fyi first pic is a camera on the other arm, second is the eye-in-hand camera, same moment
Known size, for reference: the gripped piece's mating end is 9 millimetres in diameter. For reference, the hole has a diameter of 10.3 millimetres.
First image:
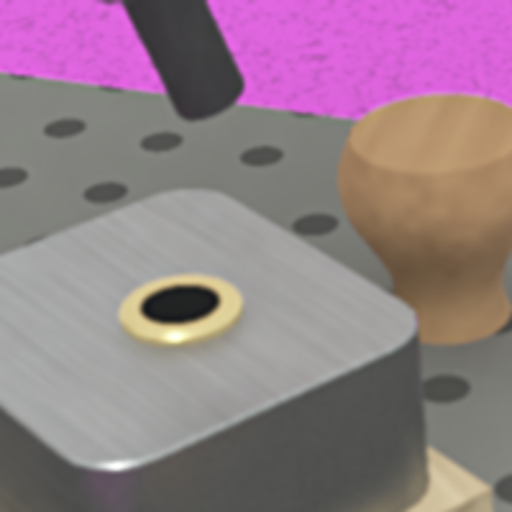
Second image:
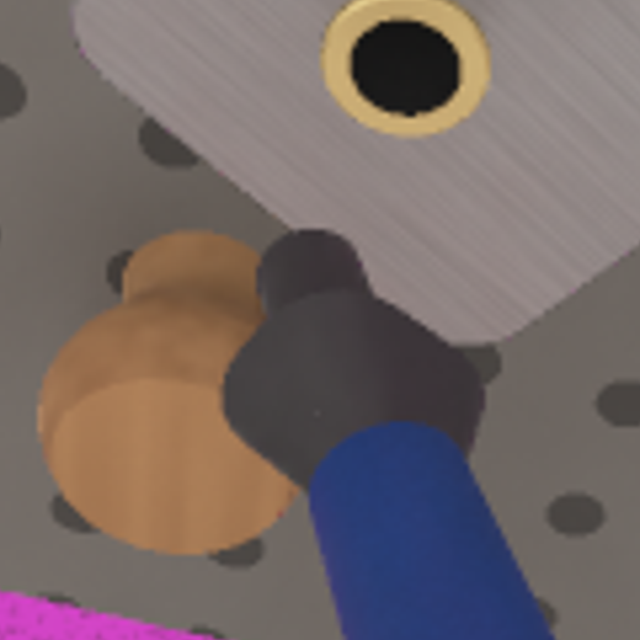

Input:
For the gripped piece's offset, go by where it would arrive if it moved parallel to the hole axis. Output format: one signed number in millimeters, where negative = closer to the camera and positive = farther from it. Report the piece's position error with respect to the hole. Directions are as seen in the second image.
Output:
4
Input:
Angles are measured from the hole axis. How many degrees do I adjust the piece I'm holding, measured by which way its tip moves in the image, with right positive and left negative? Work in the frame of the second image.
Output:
16°
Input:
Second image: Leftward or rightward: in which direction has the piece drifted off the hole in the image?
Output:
Leftward
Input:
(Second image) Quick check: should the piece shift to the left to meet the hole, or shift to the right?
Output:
It should shift to the right.
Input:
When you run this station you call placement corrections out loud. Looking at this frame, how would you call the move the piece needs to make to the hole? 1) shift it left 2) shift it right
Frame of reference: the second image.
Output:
2
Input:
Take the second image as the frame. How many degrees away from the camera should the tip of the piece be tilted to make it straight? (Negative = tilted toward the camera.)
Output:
-7°
